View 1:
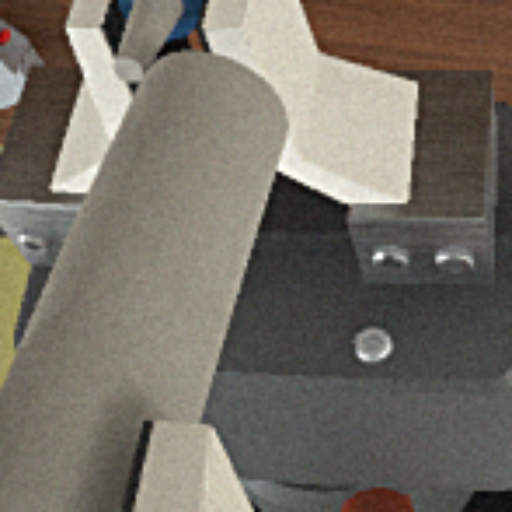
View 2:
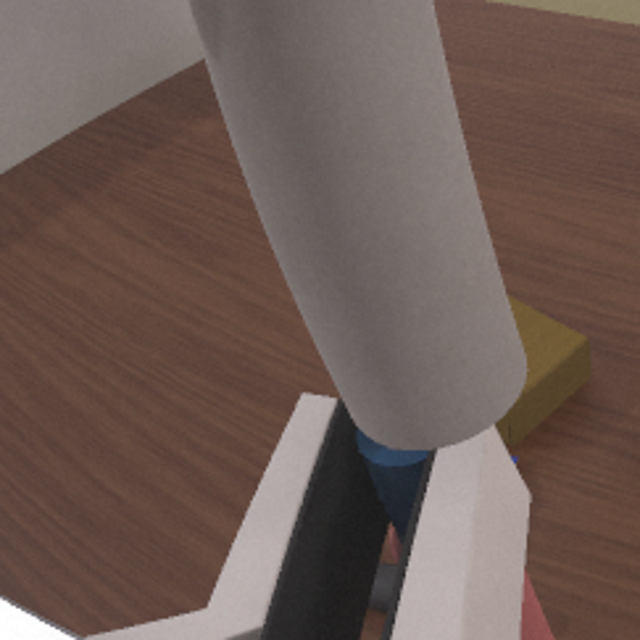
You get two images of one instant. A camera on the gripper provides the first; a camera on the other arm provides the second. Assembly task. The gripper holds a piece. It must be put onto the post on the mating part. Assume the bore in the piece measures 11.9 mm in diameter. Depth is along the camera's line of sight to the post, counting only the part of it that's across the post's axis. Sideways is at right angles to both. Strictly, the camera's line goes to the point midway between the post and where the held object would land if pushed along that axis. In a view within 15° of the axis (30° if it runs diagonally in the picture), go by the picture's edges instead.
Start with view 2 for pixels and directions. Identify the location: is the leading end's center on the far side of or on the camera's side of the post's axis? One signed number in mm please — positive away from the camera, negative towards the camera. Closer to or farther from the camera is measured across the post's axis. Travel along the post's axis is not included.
-8
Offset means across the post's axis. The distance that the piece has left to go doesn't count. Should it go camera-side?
No.
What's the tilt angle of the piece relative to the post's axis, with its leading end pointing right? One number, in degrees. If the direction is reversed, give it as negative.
4
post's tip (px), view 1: (128, 70)
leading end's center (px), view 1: (214, 109)
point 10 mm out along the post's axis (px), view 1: (96, 140)
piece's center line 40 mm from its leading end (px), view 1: (78, 474)
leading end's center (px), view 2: (437, 381)
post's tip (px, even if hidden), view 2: (369, 343)
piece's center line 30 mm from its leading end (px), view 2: (318, 26)
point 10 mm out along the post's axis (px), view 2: (338, 249)
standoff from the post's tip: 1 mm
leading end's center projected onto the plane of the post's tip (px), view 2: (438, 387)
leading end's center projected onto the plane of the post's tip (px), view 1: (215, 105)
